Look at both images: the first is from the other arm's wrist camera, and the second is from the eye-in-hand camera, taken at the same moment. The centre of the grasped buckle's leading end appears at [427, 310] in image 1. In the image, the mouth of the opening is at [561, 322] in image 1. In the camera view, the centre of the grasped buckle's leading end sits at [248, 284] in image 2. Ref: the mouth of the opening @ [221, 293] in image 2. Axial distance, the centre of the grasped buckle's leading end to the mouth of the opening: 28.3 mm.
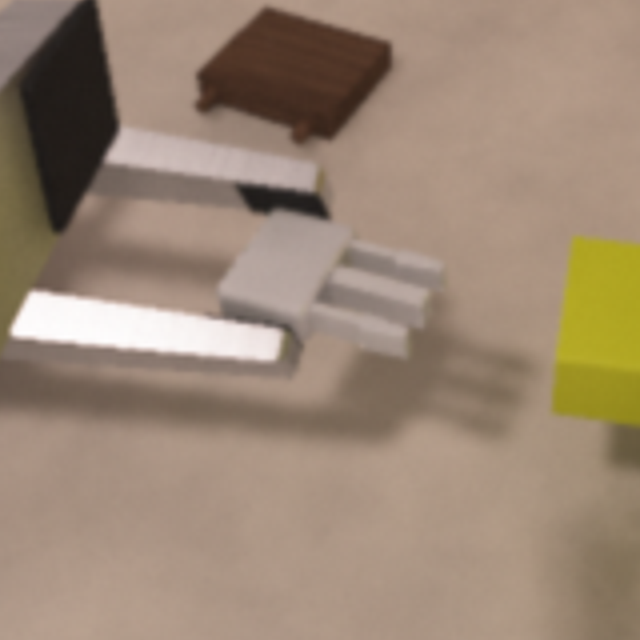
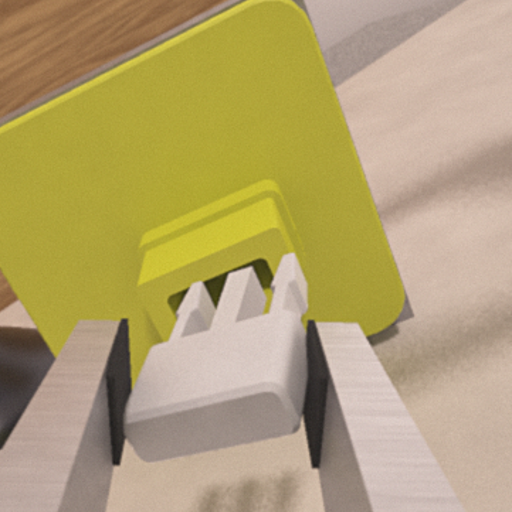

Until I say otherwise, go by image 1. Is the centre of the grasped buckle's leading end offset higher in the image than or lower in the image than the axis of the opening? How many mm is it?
1.1 mm lower
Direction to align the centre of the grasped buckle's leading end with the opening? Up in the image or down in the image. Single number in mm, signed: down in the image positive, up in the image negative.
-1.1
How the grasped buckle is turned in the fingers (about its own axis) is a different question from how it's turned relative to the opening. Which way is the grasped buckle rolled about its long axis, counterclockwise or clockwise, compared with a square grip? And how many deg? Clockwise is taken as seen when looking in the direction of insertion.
24.7° counterclockwise
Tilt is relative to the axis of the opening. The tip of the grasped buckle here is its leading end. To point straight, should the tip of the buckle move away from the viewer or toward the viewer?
away
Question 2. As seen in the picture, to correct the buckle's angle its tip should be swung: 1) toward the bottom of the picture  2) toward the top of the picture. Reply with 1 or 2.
2
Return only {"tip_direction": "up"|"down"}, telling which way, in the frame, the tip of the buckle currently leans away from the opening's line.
{"tip_direction": "down"}
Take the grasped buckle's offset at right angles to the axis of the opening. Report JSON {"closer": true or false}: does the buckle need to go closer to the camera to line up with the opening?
{"closer": false}
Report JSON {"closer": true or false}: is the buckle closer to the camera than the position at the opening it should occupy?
{"closer": true}
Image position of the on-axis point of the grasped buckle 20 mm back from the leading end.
[342, 286]
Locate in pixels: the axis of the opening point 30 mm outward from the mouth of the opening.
[429, 305]
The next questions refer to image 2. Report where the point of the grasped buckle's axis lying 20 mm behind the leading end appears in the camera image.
[231, 342]
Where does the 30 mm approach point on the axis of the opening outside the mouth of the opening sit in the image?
[221, 351]
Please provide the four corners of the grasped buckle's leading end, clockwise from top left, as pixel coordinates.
[190, 284], [293, 252], [307, 285], [206, 314]
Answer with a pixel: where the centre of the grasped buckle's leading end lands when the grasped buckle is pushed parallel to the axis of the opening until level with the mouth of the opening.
[244, 236]
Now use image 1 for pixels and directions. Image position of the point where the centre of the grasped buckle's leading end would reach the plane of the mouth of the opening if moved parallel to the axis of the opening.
[559, 327]
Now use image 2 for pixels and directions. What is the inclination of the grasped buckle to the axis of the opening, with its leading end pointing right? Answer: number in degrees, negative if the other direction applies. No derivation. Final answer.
10.5
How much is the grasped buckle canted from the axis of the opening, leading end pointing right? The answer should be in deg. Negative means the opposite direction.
10.5
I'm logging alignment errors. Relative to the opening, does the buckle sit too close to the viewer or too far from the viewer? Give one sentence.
It sits too close to the viewer.
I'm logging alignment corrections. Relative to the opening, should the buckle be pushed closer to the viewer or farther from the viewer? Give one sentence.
It should be pushed farther from the viewer.
